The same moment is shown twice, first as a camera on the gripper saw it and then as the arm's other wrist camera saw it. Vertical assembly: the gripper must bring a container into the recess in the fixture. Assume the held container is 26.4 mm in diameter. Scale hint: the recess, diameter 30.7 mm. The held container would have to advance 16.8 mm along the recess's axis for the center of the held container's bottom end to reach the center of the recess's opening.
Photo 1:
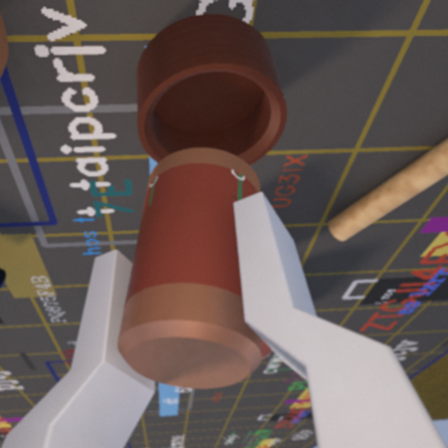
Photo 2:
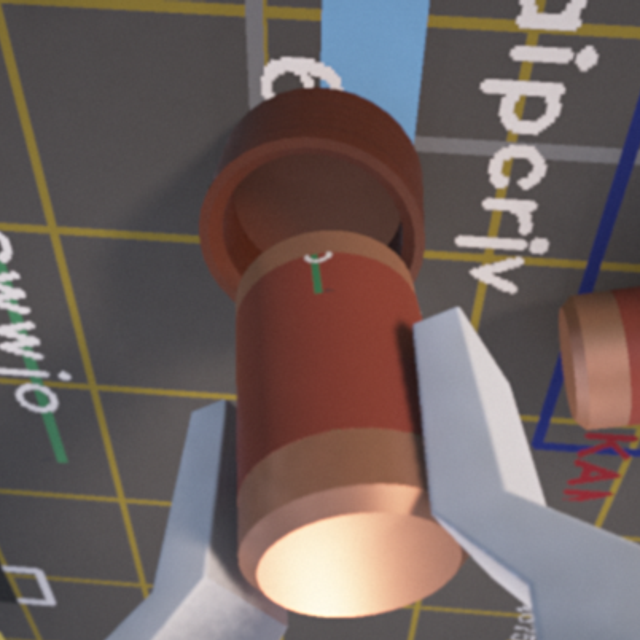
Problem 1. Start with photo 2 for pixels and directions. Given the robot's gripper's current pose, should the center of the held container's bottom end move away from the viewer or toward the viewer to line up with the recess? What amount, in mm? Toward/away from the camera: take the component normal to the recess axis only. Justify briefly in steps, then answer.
Photo 2: leading end at [324, 295], recess at [311, 244]
Photo 1: leading end at [204, 184], recess at [212, 127]
Let g be the gap along the axis, d the offset away from photo 2's camera, and s the offset to the right in photo 2
s ≈ 3.2 mm
In photo 2 it looks 7.0 mm out along the axis: 0.55 g + 0.84 d - 0.02 s = 7.0
In photo 1 it looks 12.8 mm out along the axis: 0.69 g - 0.69 d - 0.21 s = 12.8
Solving: g = 16.9 mm, d = -2.6 mm
Answer: Away, 2.6 mm

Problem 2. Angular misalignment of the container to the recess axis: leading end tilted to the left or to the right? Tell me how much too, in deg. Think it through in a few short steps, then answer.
Leading end at [324, 295]
30 mm back along its center line: [345, 455]
If it were straight, that would be at [304, 443]
The difference has a component of 42.4 px to the right
At about 8.2 px/mm, that's 42.4 / 8.2 = 5.2 mm
Its back end leans asin(5.2 / 30) = 10° that way, so its leading end points to the left
Answer: Left, 10°

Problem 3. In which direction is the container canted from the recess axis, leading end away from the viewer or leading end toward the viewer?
Toward

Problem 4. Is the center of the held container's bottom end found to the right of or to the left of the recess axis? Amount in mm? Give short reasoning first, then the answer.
Leading end at [324, 295], recess at [311, 244]
Gap along the axis ≈ 16.8 mm
Pushed straight in, it lands at [332, 234]
Its miss has a component of 19.1 px to the right
Scale that way ≈ 6.0 px/mm
Offset = 19.1 / 6.0 = 3.2 mm
Answer: Right, 3.2 mm
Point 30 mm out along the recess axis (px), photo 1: [226, 223]
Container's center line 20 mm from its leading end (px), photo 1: [198, 251]
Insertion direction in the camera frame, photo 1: [-0.07, -0.83, 0.55]
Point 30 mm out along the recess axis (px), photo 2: [291, 362]
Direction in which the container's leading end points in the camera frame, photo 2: [-0.09, -0.73, 0.67]
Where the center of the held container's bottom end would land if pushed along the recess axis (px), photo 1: [198, 134]
